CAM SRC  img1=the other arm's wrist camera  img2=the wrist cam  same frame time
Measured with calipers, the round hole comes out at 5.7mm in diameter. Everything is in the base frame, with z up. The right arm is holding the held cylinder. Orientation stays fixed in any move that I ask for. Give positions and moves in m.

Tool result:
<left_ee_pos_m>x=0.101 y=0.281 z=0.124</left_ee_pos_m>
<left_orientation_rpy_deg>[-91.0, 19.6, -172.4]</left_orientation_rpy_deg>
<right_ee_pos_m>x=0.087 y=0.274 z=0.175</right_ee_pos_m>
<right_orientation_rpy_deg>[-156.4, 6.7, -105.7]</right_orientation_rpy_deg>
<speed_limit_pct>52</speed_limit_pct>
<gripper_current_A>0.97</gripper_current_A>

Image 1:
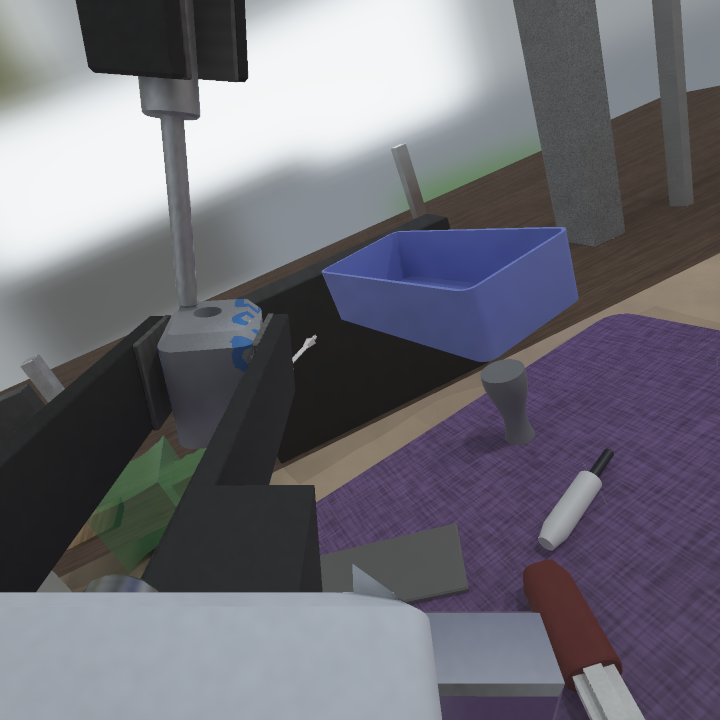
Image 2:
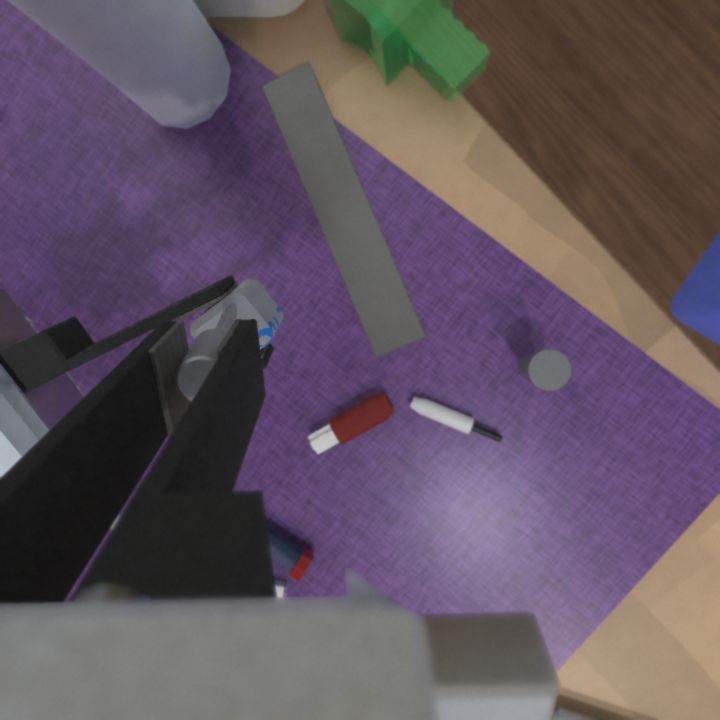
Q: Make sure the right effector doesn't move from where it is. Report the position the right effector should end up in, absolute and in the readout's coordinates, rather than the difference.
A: x=0.087 y=0.274 z=0.175

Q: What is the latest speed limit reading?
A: 52%
